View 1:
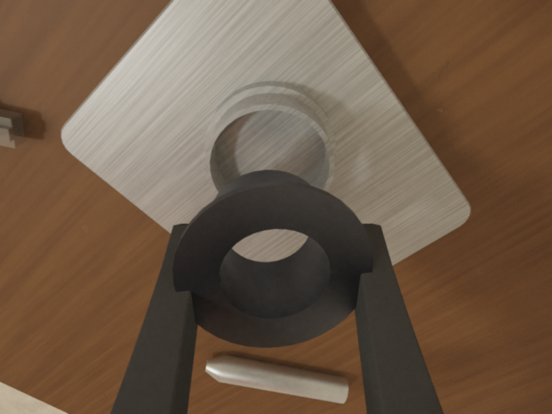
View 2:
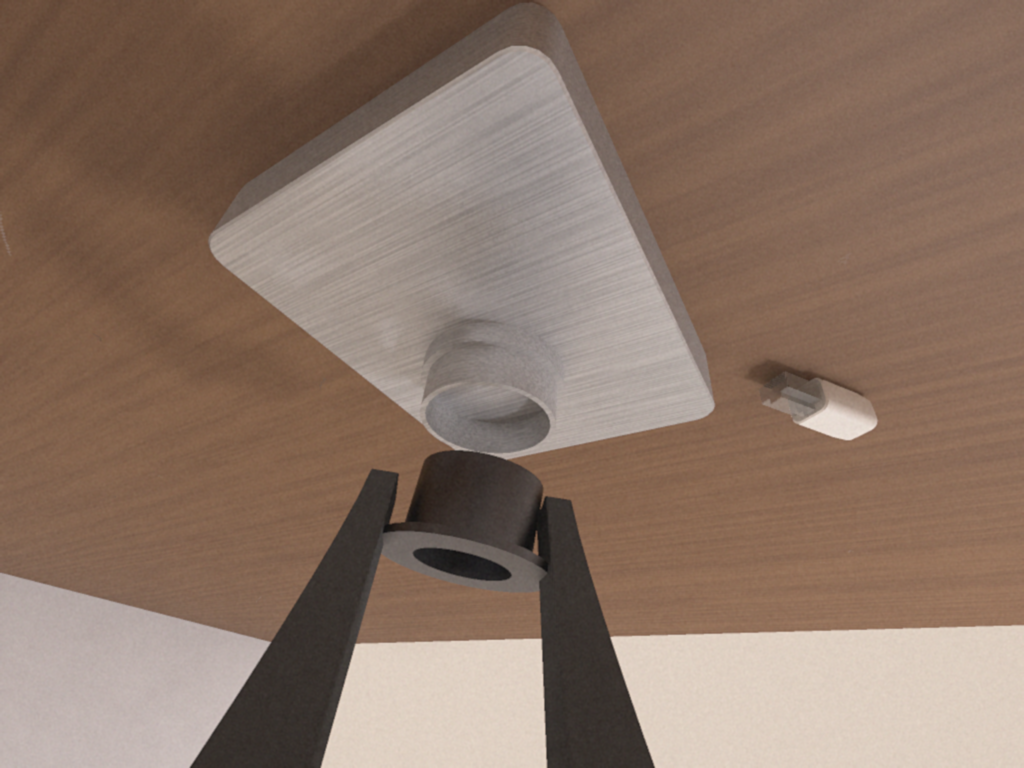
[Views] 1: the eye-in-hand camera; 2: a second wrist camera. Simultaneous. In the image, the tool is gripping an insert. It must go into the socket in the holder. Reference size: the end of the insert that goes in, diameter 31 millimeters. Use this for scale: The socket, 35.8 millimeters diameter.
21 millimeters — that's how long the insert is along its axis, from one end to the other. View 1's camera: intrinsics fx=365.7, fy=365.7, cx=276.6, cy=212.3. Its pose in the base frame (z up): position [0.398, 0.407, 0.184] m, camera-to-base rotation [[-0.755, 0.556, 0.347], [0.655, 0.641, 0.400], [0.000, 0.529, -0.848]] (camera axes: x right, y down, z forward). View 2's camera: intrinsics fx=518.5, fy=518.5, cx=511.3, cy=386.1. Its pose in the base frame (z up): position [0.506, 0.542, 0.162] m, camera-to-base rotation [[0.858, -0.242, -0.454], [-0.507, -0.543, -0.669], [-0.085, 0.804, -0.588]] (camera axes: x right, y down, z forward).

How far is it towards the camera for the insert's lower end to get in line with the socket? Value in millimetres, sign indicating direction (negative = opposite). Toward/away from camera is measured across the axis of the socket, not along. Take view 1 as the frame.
6.3
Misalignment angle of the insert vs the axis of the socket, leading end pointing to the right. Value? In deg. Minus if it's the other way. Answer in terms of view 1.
-5
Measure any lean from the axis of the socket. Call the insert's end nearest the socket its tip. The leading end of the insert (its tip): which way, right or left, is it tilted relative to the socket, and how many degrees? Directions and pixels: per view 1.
Left, 5°
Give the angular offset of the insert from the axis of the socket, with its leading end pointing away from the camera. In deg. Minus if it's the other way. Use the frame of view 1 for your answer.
4
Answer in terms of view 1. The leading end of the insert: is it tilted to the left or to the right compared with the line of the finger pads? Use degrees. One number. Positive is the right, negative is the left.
-6
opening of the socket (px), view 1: (269, 169)
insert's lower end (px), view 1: (267, 225)
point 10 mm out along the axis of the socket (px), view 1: (269, 184)
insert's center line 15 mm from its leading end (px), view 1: (272, 258)
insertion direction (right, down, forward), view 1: [0.00, -0.53, 0.85]
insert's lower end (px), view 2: (482, 479)
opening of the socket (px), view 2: (487, 422)
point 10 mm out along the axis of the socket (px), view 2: (483, 453)
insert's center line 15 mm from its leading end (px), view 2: (468, 537)
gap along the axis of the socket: 20.8 mm
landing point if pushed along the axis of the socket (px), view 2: (491, 411)
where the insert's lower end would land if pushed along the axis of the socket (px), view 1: (269, 187)
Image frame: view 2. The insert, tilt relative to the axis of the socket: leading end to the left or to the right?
right
